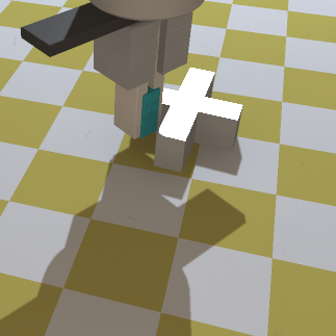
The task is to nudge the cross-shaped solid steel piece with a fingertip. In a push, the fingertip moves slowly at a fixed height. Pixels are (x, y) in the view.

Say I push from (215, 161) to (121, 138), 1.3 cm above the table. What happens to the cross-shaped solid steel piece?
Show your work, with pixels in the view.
In the view, it goes mostly left.
The center of mass is at (186, 116).
The push's line passes below the center of mass.
Pushing left, below the center of mass, turns it clockwise.
Answer: It slides, and turns clockwise by about 50° (seen from above).
